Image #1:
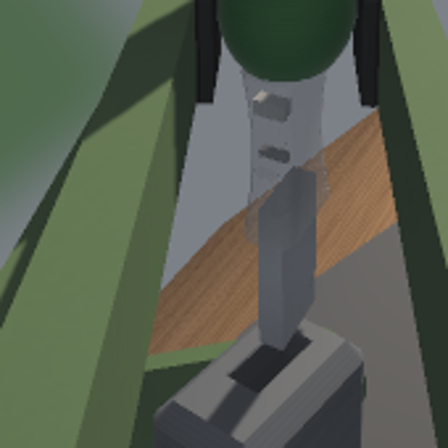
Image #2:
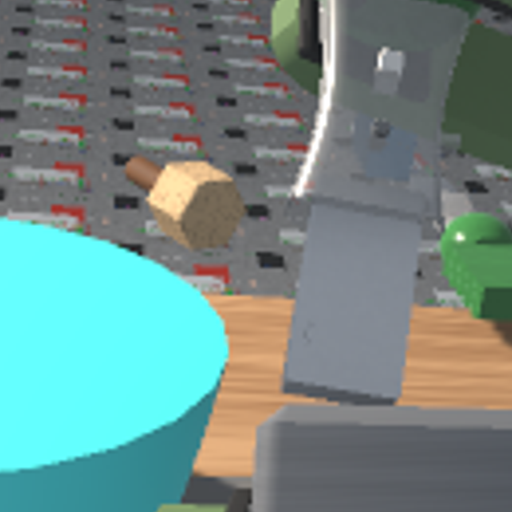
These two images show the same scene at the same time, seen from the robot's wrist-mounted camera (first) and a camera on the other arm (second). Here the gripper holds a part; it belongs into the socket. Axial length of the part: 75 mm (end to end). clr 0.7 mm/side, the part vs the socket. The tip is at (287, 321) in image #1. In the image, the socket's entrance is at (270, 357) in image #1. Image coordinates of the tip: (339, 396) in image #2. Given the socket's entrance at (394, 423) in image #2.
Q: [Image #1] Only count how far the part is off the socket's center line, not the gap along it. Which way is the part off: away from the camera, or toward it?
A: away

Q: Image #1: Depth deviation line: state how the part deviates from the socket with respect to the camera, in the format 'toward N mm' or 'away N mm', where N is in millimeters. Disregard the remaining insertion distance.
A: away 4.0 mm

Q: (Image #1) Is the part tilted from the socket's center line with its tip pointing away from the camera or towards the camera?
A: away

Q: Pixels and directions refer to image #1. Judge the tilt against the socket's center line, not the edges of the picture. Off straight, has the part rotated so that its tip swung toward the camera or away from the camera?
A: Away from the camera

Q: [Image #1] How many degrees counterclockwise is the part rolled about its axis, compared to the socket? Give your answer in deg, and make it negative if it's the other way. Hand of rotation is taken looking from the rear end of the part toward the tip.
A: 10.2

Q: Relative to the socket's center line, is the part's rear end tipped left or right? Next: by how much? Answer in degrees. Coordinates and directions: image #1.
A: 0.6° left

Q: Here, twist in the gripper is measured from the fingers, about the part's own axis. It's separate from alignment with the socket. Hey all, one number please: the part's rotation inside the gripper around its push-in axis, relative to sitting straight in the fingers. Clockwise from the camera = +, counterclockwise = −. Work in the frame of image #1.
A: 25.6°
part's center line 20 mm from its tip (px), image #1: (287, 183)
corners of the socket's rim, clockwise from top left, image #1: (227, 375), (281, 326), (311, 341), (257, 392)
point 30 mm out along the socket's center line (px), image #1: (272, 128)
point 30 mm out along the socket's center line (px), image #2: (405, 96)
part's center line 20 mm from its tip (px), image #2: (370, 180)
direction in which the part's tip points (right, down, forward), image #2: [-0.13, 0.90, -0.42]
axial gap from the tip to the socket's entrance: 2.0 mm
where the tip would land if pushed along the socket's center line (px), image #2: (338, 419)
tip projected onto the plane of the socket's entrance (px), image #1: (287, 335)

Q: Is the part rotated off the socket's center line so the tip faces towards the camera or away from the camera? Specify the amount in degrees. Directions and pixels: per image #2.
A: 2.7° towards
